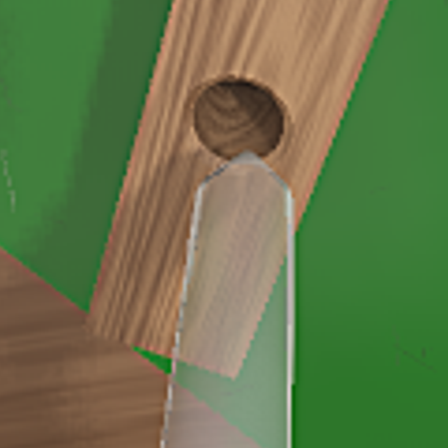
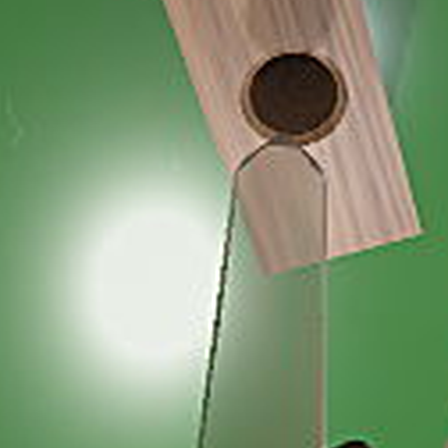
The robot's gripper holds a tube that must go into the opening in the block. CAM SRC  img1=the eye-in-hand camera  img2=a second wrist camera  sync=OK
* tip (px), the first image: [247, 161]
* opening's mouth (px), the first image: [236, 126]
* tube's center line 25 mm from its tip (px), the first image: [241, 247]
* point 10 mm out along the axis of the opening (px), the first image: [227, 156]
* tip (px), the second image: [282, 142]
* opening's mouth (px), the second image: [294, 98]
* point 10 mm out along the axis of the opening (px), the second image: [297, 122]
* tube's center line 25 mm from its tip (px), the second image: [277, 225]
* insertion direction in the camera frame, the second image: [-0.08, -0.54, 0.84]
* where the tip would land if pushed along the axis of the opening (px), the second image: [279, 112]
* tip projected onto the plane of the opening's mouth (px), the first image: [257, 124]
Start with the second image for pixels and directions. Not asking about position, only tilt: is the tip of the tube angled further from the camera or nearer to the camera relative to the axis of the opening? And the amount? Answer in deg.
nearer, 4 deg
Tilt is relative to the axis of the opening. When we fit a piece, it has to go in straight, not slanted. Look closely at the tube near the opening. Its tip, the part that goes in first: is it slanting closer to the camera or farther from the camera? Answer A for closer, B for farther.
A
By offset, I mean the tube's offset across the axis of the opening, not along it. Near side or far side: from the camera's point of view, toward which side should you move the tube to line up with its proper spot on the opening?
Near side
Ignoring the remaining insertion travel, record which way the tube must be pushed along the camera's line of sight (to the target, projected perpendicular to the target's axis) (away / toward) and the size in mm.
Toward, 2.4 mm
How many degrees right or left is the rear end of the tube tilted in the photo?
5° left.
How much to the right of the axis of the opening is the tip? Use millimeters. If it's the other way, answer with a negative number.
-3.0
